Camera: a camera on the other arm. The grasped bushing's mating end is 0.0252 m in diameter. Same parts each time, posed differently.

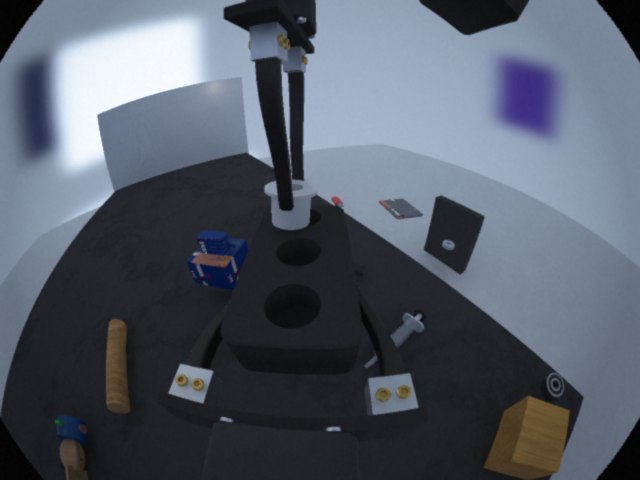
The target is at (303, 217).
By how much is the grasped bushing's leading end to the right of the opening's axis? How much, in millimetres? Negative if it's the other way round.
-8.7
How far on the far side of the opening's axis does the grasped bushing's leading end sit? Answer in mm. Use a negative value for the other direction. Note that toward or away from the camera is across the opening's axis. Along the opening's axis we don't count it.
-7.6
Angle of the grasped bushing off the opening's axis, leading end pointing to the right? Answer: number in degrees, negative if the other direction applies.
-6
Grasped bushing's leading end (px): (290, 220)
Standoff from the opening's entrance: 2.3 mm

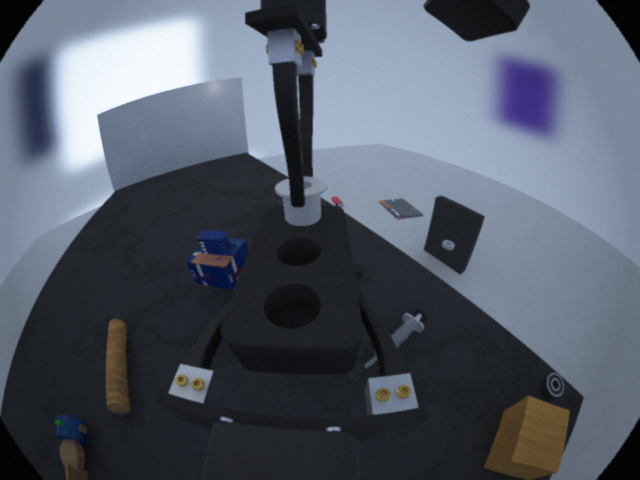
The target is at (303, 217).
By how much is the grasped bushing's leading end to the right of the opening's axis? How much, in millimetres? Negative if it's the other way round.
0.0
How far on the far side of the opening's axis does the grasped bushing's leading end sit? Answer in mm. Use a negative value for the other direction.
0.0
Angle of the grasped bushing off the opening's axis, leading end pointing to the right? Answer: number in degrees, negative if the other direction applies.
0
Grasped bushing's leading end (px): (303, 216)
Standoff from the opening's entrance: 0.5 mm

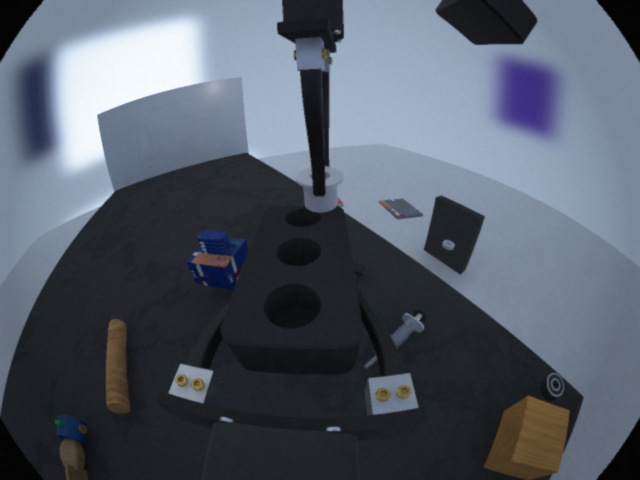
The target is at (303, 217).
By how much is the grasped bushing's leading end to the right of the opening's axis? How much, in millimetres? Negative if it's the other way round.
13.7
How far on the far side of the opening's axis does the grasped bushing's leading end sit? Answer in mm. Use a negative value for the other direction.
18.0
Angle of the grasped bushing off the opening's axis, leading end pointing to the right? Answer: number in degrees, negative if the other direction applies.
1
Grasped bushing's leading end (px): (321, 203)
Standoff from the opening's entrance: 1.4 mm

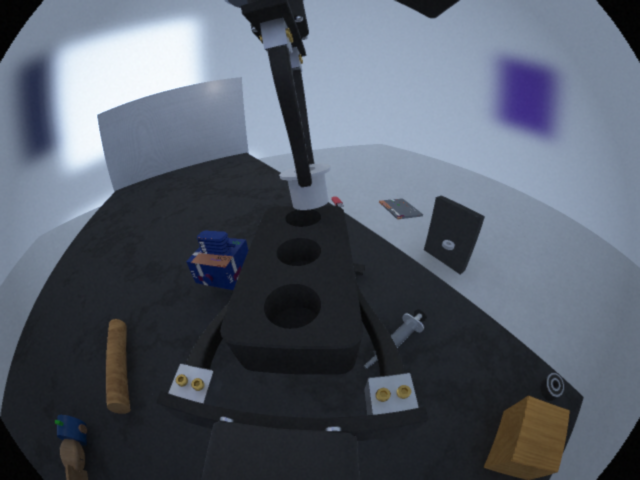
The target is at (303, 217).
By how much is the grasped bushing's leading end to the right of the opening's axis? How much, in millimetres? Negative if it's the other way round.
6.0
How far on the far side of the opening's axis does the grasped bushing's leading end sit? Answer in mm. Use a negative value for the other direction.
3.1
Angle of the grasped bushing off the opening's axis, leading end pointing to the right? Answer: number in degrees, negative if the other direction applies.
7
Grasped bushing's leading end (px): (310, 202)
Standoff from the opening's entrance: 9.5 mm
